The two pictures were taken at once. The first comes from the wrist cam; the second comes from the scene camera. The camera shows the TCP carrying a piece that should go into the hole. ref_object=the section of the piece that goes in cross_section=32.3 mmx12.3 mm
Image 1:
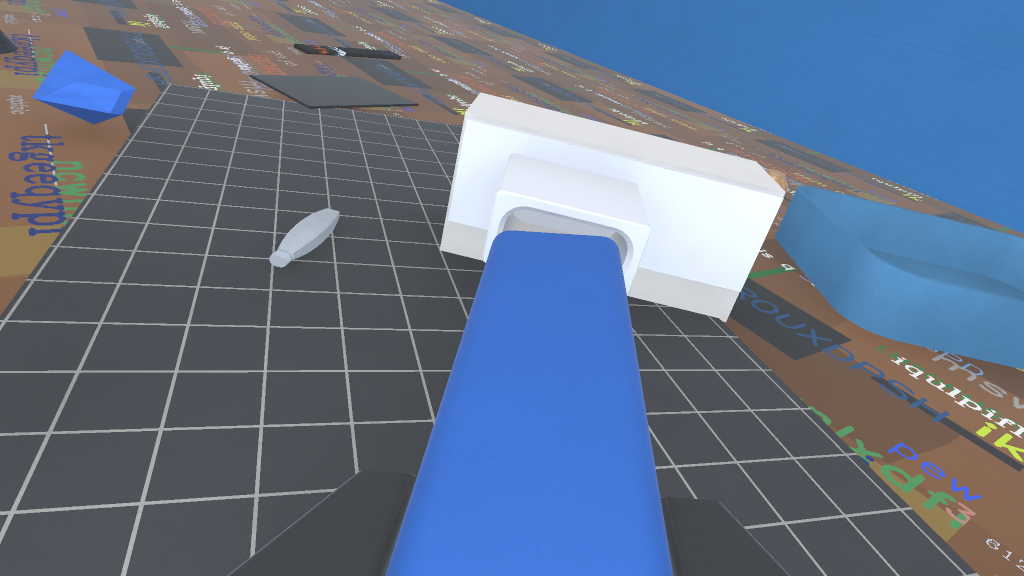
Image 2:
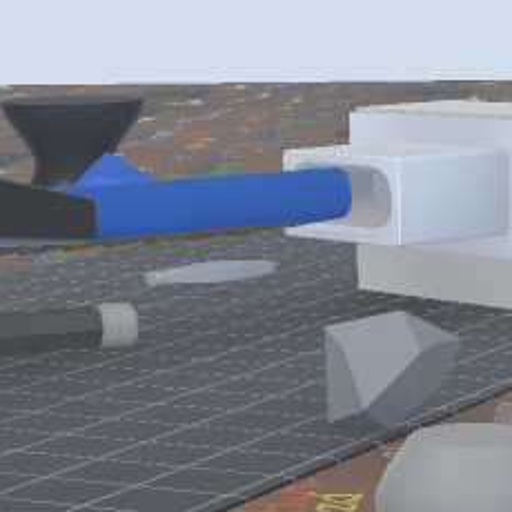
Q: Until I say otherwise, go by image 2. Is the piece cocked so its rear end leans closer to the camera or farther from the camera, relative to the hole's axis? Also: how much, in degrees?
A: 0 degrees
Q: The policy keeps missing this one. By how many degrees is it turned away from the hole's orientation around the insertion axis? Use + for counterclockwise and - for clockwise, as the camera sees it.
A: 11°
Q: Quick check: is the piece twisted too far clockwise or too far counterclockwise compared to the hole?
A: counterclockwise
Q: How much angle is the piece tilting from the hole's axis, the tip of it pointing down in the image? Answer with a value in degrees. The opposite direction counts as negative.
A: +1
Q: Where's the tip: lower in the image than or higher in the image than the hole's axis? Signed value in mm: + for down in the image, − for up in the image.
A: -1
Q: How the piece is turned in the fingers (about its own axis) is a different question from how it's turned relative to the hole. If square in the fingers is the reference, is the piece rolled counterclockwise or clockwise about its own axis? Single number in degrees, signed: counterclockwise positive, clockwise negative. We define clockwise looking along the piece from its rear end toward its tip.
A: 0
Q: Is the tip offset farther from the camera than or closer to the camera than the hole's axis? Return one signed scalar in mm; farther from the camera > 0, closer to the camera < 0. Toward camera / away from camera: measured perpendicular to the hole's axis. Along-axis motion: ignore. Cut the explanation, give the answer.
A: +2
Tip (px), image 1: (554, 255)
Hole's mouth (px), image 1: (564, 245)
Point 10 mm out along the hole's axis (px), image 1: (563, 261)
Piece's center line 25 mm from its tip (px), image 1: (551, 301)
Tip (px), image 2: (306, 198)
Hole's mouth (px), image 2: (339, 197)
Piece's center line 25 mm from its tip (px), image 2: (227, 205)
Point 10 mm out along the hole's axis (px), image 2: (308, 200)
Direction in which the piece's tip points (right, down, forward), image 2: [0.81, -0.07, 0.59]
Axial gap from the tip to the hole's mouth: 8 mm
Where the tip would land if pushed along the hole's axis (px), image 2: (332, 196)
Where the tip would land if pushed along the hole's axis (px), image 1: (555, 242)
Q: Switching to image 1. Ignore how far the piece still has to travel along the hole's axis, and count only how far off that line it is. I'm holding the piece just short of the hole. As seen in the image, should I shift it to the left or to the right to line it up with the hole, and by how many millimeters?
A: To the right, 2 mm
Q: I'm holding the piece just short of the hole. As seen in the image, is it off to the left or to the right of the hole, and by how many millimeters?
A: To the left, 2 mm
